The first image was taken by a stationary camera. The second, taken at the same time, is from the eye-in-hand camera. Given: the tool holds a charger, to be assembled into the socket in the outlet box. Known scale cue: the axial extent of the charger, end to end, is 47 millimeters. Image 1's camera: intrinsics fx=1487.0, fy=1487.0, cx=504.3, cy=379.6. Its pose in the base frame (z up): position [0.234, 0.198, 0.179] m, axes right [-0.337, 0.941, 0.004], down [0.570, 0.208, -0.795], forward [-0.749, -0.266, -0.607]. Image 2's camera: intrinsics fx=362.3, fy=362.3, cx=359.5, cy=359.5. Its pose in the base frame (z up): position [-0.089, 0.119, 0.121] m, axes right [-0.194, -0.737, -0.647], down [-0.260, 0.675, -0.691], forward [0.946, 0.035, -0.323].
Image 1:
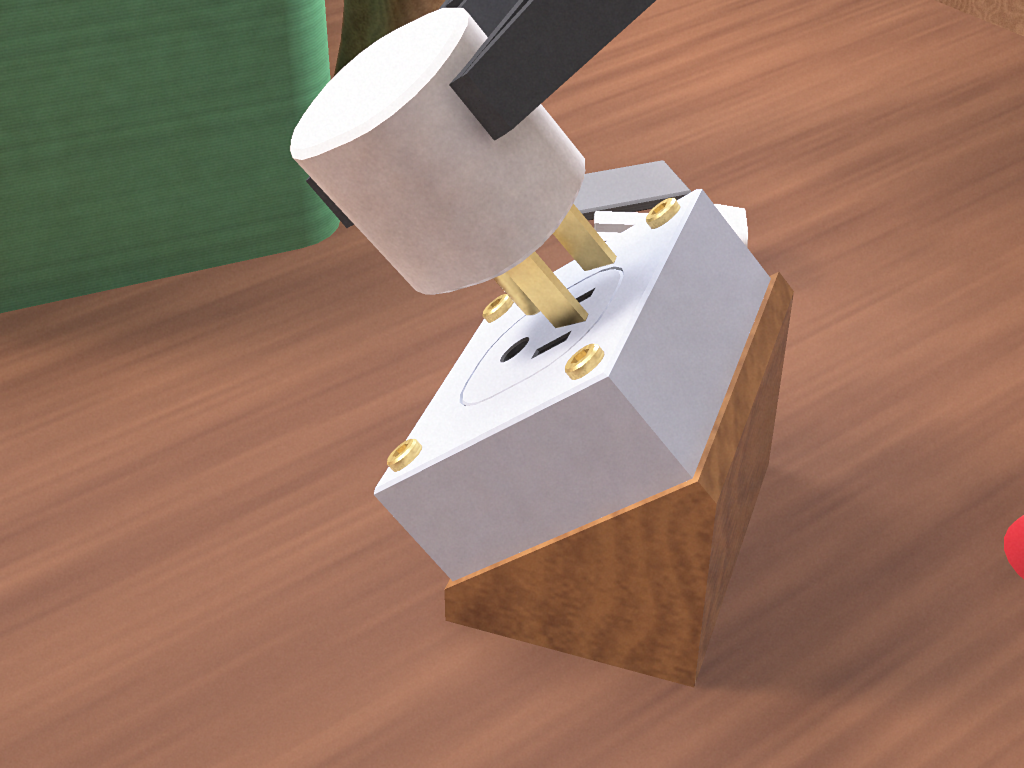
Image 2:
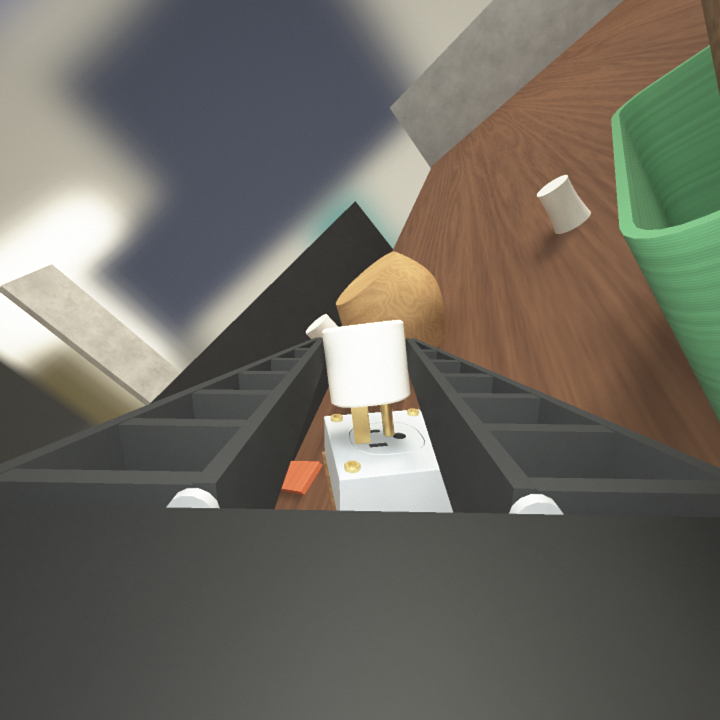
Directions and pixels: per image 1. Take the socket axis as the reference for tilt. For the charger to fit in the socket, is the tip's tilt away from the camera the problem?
Yes

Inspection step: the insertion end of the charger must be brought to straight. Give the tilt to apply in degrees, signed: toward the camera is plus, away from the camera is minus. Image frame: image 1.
11.4°

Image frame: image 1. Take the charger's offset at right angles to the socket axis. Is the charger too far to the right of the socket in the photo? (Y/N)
Y

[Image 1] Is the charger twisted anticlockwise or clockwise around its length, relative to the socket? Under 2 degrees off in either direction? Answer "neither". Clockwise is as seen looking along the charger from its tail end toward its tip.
clockwise

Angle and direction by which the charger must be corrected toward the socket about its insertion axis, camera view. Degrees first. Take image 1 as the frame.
12.2° counterclockwise
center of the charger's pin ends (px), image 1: [564, 300]
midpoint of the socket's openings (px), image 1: [540, 335]
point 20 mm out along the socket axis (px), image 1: [461, 241]
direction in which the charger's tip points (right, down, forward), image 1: [0.60, 0.65, 0.46]
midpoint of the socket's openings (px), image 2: [386, 436]
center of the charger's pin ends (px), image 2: [375, 436]
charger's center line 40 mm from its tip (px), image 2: [364, 342]
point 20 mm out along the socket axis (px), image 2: [387, 393]
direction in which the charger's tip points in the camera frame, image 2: [0.12, 0.99, 0.11]
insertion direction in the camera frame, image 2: [-0.01, 0.96, 0.26]
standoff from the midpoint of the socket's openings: 2 mm
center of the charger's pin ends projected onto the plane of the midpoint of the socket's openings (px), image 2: [375, 441]
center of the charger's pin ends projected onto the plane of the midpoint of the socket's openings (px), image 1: [572, 310]

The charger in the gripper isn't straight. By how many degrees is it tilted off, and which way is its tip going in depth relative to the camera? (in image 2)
8.3°, tip toward the camera

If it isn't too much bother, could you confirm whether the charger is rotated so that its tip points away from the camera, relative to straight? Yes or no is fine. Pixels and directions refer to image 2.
No
